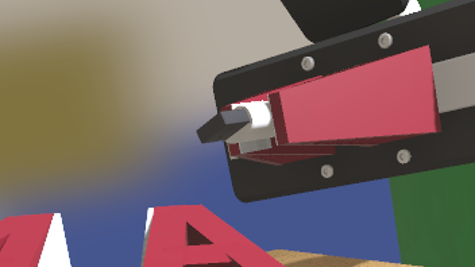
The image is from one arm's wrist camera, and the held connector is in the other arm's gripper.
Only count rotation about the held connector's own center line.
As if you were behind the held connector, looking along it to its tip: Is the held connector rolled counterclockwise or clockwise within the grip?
Clockwise
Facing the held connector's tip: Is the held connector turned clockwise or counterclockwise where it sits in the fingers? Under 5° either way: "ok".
Counterclockwise
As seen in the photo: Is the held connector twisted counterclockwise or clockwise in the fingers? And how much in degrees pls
Counterclockwise, 18°
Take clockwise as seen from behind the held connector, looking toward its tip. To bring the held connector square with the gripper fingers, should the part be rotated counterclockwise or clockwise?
Counterclockwise
